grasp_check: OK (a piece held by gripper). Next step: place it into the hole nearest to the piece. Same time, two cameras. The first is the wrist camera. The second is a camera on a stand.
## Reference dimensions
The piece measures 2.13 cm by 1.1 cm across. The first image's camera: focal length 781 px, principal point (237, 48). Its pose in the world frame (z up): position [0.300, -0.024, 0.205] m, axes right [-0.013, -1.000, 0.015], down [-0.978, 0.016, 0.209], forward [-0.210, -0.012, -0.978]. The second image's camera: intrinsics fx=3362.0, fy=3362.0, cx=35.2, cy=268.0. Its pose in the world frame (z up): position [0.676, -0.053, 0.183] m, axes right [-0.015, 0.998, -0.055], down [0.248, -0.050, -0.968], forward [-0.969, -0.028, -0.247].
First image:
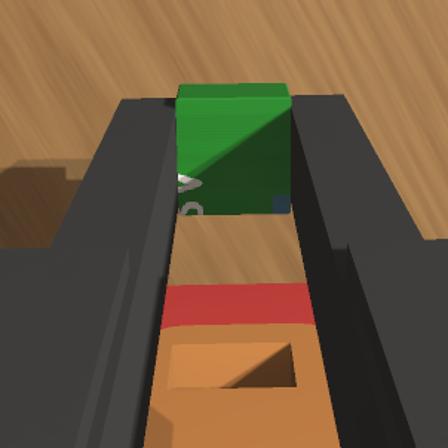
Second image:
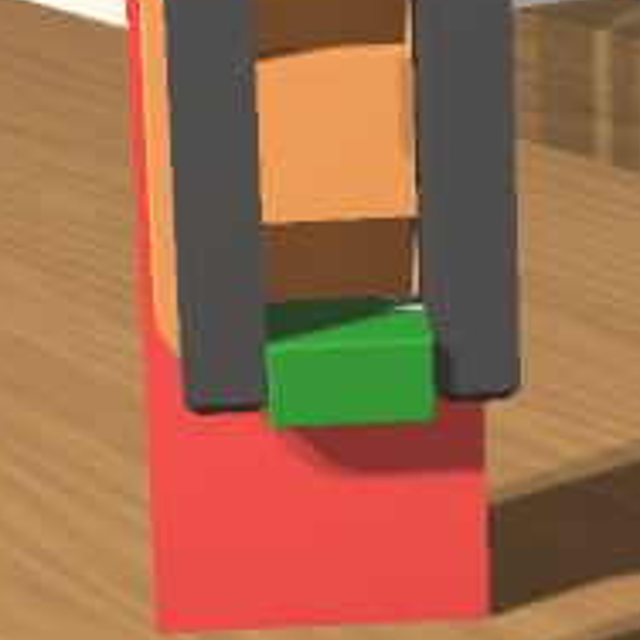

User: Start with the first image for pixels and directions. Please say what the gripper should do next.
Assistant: It's lined up and straight, so push it straight in.
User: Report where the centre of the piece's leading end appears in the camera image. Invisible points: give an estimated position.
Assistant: (234, 203)
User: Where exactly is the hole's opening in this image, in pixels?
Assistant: (231, 364)
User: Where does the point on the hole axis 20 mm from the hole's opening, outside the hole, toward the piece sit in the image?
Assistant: (230, 276)
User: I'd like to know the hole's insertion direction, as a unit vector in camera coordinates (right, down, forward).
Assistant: [0.01, 0.98, 0.21]
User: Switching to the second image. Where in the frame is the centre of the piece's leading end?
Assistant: (340, 336)
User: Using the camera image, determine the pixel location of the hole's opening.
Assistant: (329, 271)
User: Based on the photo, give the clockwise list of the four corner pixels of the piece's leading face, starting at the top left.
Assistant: (259, 301), (418, 293), (420, 371), (262, 379)
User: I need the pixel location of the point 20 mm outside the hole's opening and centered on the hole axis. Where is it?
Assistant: (339, 307)
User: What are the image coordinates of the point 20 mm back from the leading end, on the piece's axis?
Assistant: (350, 378)
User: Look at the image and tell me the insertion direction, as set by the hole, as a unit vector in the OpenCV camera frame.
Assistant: [0.01, -0.25, 0.97]
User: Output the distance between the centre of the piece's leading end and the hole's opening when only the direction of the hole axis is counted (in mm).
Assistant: 36 mm
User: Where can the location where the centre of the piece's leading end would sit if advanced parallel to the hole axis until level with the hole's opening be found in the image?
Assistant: (322, 270)
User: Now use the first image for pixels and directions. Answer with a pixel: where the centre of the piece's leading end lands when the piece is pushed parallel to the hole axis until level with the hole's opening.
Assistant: (236, 365)
